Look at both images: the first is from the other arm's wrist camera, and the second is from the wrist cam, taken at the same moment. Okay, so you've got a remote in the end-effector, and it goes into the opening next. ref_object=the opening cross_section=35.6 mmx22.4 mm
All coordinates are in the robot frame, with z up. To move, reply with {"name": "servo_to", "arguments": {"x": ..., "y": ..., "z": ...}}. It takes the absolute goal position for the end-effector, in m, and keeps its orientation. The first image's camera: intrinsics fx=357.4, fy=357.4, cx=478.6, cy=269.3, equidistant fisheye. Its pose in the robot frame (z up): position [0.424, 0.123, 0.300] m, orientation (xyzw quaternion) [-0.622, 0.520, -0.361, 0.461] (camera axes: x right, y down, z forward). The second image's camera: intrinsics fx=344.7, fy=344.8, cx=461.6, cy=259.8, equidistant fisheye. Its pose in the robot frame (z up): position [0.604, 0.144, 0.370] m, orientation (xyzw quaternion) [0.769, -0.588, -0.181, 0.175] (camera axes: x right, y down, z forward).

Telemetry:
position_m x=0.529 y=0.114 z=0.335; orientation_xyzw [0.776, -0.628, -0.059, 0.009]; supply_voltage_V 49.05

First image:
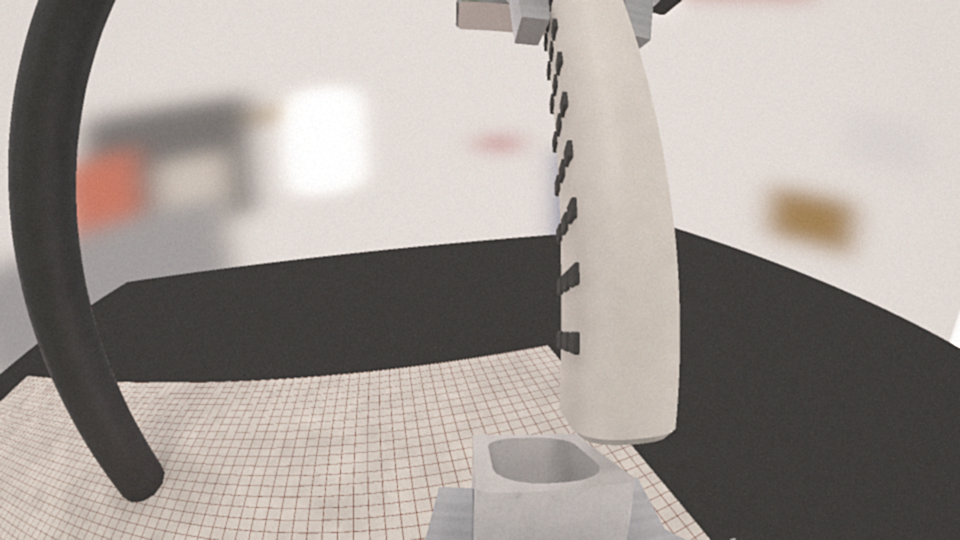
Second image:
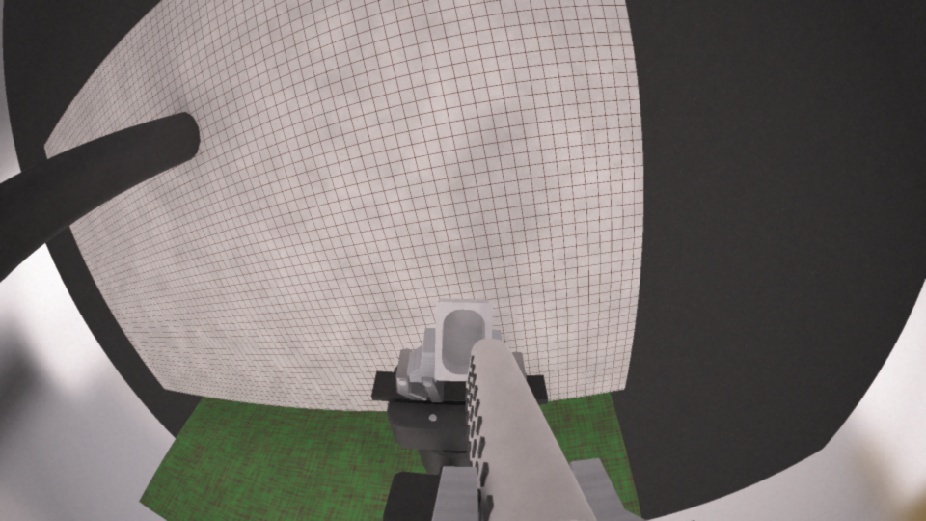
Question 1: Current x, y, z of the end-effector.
x=0.529 y=0.114 z=0.335
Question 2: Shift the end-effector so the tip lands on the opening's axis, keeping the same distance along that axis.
{"name": "servo_to", "arguments": {"x": 0.536, "y": 0.129, "z": 0.330}}
